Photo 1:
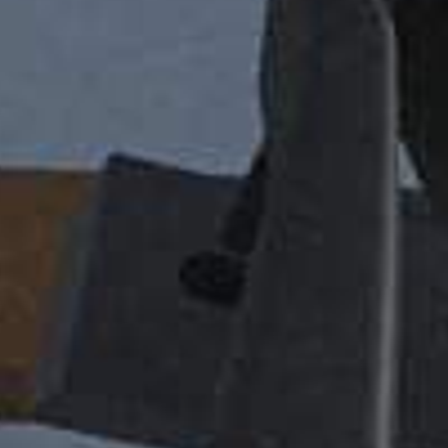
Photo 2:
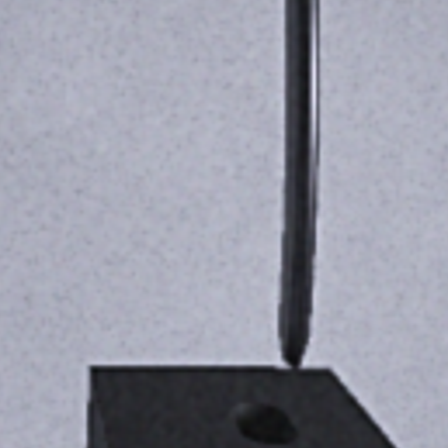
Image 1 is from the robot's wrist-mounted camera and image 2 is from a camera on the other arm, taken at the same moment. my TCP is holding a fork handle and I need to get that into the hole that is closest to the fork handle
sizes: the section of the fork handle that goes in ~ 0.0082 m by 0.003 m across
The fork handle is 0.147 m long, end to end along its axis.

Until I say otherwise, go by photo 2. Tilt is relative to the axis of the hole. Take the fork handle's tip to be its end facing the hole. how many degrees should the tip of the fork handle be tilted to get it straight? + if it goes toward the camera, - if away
-9°

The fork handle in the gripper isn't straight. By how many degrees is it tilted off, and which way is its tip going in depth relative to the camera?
9°, tip toward the camera

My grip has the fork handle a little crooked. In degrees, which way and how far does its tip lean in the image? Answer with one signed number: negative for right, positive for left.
-3°

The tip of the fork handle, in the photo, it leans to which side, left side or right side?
right

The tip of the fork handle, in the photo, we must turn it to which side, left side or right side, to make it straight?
left

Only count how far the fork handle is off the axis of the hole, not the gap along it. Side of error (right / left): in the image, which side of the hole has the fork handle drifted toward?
Right
